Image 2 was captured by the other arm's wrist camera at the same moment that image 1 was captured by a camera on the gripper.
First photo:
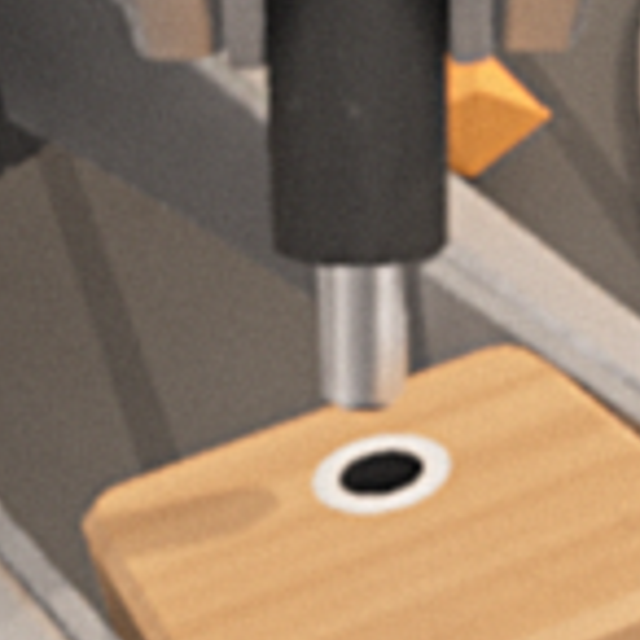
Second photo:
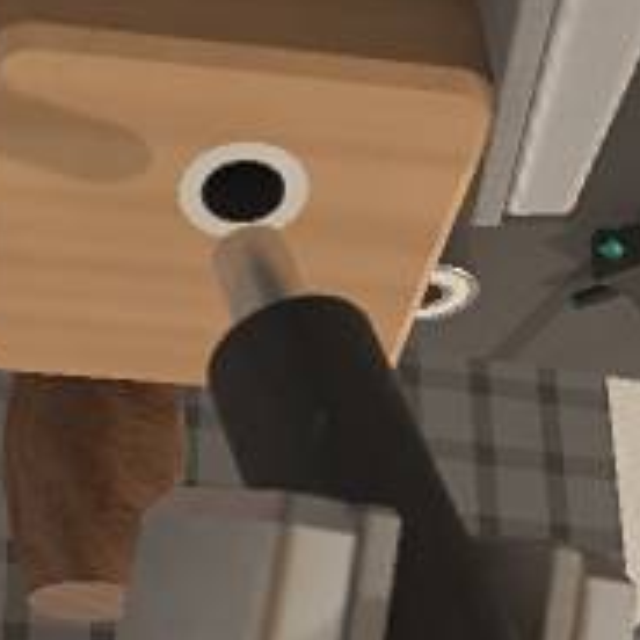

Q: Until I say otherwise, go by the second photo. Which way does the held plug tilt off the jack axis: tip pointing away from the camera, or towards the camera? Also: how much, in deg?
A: away, 2°

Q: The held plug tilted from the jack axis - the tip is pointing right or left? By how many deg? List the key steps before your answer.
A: Tip at (244,247)
30 mm back along its center line: (385,591)
If it were straight, that would be at (272,618)
The difference has a component of 114.2 px right
At about 17.3 px/mm, that's 114.2 / 17.3 = 6.6 mm
Its back end leans asin(6.6 / 30) = 13° that way, so its tip points left
Answer: left, 13°

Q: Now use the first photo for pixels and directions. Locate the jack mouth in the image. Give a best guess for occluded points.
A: (381,473)

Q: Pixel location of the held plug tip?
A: (363,402)

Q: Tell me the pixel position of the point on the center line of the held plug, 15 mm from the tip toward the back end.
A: (359,180)

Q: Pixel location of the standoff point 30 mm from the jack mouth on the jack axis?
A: (295,54)

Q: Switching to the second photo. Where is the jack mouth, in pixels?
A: (243,191)

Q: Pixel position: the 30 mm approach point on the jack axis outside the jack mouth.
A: (269,539)

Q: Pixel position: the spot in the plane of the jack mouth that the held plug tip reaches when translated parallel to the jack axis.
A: (240,190)

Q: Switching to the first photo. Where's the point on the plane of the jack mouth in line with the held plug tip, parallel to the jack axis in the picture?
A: (377,473)

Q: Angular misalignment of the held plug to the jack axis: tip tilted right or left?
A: left

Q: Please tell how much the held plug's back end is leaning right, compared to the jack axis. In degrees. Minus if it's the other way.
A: 10
